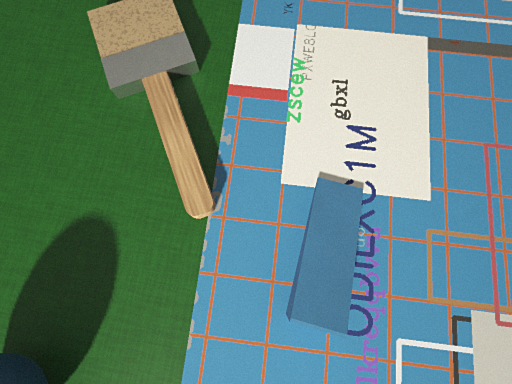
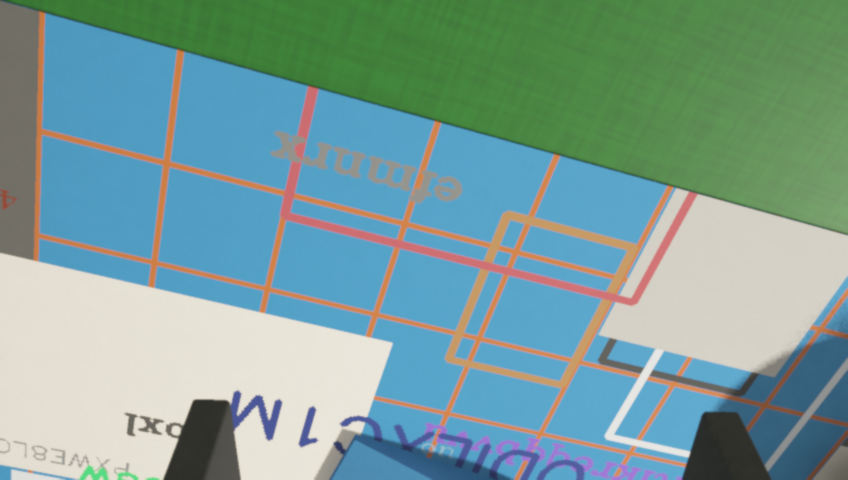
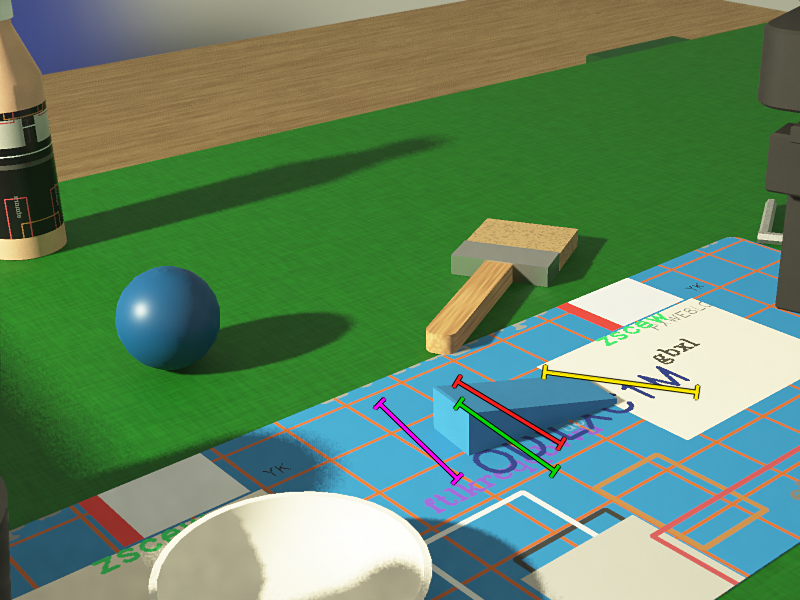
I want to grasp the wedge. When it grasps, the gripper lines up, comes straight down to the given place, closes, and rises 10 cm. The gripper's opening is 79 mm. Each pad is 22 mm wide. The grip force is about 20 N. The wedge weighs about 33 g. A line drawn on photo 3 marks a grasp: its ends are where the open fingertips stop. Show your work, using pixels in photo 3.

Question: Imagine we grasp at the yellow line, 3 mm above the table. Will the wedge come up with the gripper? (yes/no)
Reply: Open fingertips: (544, 372) and (696, 392)
Way in: clear.
The fingers overlap it by 4 mm from their tips.
They only catch its edge, so the first finger pushes it aside.
Answer: no
